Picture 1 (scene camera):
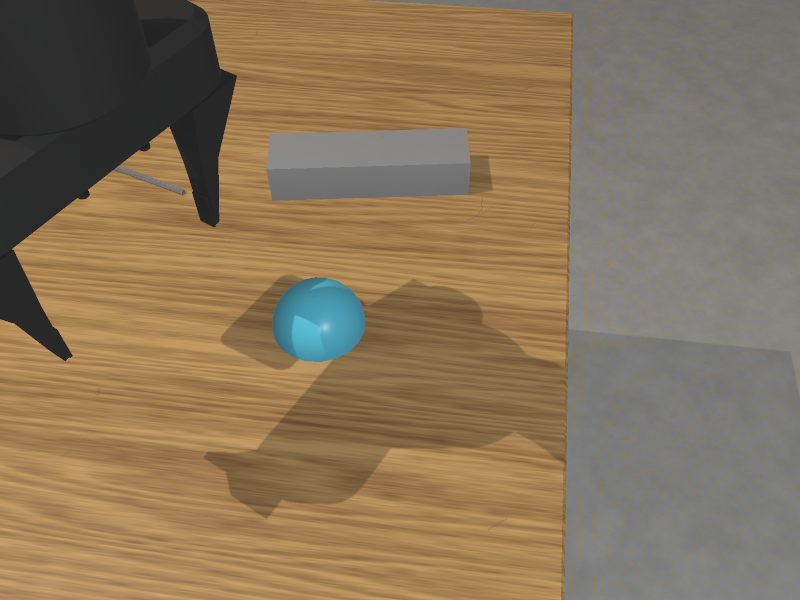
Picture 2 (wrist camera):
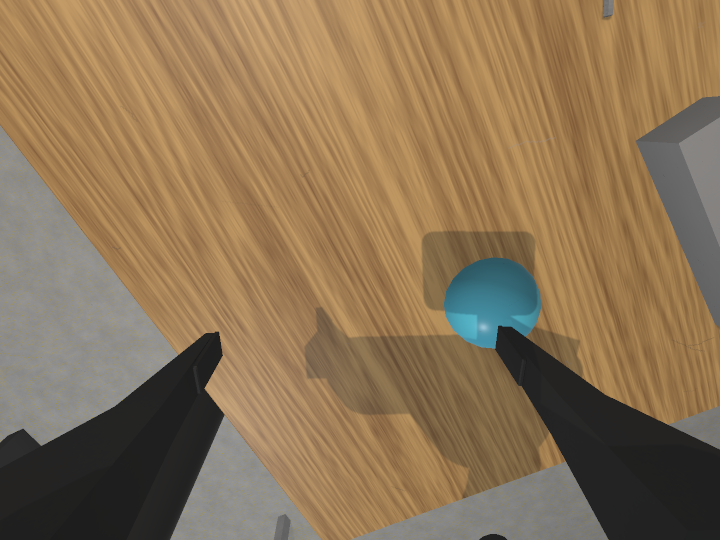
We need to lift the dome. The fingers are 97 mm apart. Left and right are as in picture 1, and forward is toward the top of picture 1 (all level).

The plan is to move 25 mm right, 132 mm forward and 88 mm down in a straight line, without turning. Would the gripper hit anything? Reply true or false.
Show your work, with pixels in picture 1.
Path of the gripper's tip: (141, 284) to (250, 217)
Height above the table: 101 mm to 13 mm
After 141 mm, a finger hits the steel bar at (284, 168).
Answer: true
